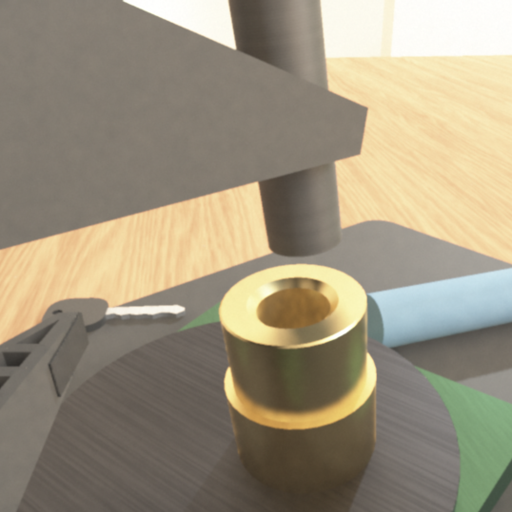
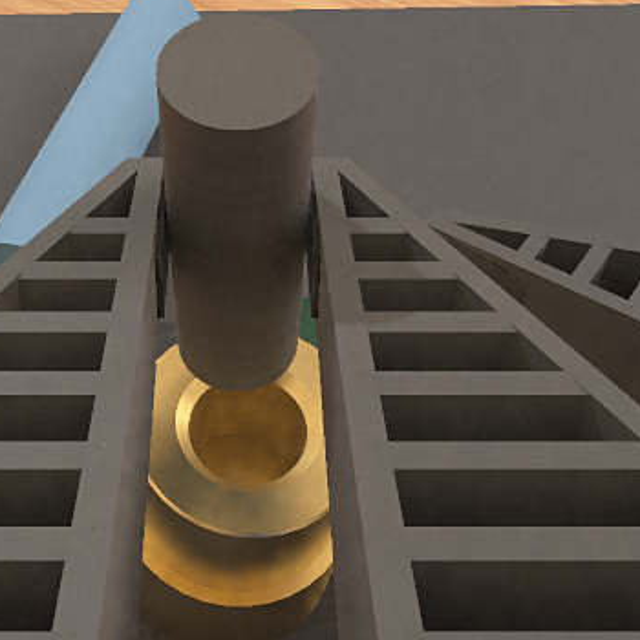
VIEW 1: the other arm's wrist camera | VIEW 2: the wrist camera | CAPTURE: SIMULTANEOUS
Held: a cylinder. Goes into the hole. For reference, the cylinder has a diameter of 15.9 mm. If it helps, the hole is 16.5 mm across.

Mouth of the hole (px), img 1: (292, 301)
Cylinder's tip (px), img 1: (305, 240)
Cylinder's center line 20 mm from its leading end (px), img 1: (293, 146)
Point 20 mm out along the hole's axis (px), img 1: (284, 217)
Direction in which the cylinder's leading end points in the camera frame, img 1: [0.12, 0.83, 0.55]
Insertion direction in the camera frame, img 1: [0.07, 0.79, 0.61]
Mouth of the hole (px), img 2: (249, 423)
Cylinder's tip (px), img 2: (237, 338)
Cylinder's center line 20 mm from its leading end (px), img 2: (237, 249)
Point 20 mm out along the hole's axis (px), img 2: (264, 348)
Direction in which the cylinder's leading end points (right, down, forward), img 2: [0.00, 0.61, 0.79]
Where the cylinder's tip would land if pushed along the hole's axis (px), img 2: (230, 380)
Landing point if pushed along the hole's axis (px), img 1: (308, 285)

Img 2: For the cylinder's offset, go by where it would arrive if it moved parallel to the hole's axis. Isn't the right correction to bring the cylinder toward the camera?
Yes

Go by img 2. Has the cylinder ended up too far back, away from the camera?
Yes

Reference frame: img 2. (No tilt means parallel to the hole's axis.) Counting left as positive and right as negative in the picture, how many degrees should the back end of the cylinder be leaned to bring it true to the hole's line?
-5°

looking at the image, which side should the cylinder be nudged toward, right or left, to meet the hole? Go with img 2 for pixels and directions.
right

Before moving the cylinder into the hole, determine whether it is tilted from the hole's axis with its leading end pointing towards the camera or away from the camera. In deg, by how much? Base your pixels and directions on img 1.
4° towards
